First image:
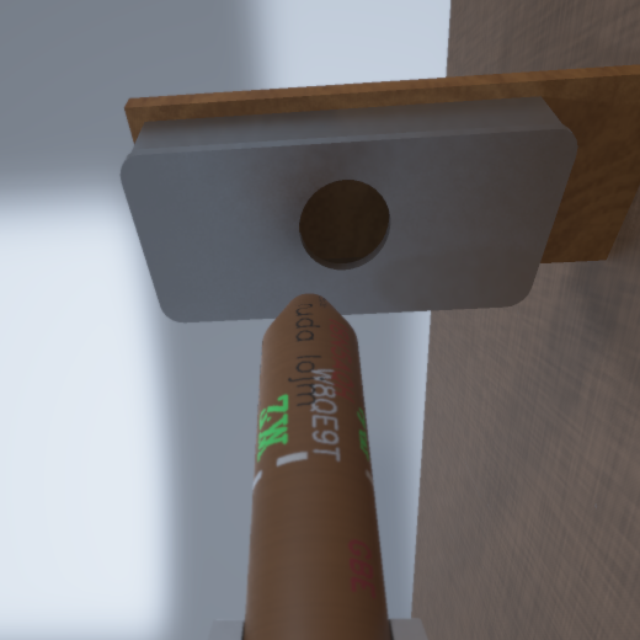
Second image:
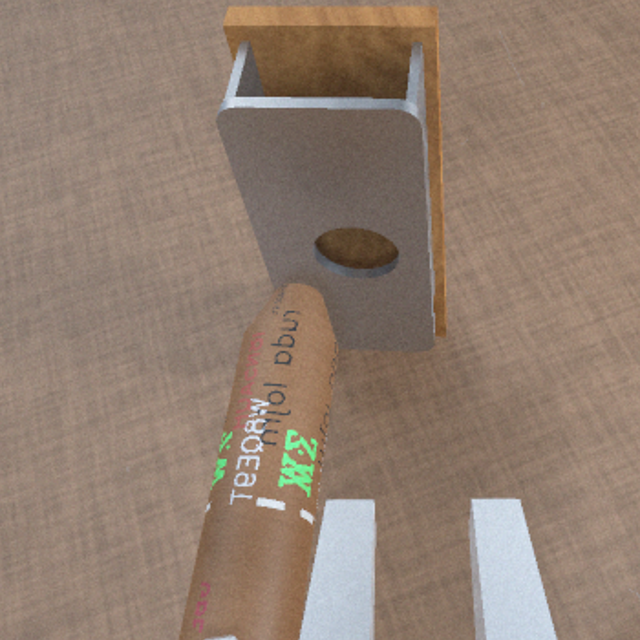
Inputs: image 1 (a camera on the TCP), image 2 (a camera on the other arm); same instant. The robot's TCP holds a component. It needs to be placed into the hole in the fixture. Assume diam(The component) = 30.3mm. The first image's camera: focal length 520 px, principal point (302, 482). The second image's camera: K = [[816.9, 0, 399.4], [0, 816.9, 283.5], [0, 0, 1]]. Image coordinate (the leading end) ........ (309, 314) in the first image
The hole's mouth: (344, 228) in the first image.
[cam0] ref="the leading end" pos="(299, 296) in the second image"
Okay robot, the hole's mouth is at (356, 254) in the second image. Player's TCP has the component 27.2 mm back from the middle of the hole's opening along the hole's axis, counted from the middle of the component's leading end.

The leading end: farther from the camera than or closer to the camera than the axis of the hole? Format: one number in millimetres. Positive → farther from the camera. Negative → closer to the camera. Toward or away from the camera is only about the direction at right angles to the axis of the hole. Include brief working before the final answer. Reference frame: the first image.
The first image: leading end at (309, 314), hole at (344, 228)
The second image: leading end at (299, 296), hole at (356, 254)
Let g be the gap along the axis, d the offset away from the first image's camera, and s the offset to the right in the first image
s ≈ -13.8 mm
In the first image it looks 24.0 mm out along the axis: 0.47 g + 0.88 d + 0.07 s = 24.0
In the second image it looks 16.4 mm out along the axis: 0.82 g + 0.13 d + 0.56 s = 16.4
Solving: g = 27.2 mm, d = 13.8 mm
Answer: 13.8
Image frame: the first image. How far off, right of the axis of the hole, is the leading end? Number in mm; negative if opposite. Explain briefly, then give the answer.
Leading end at (309, 314), hole at (344, 228)
Gap along the axis ≈ 27.2 mm
Pushed straight in, it lands at (308, 268)
Its miss has a component of 38.9 px left
Scale that way ≈ 2.83 px/mm
Offset = 38.9 / 2.83 = 13.7 mm
Answer: -13.7
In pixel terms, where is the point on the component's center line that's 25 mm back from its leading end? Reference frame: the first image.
(310, 363)
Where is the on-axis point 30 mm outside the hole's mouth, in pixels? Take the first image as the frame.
(349, 277)
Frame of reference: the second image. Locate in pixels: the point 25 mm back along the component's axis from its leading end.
(287, 363)
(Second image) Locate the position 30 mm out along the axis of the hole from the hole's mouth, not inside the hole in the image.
(346, 326)
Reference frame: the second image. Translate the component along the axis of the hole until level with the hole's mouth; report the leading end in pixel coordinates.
(311, 230)
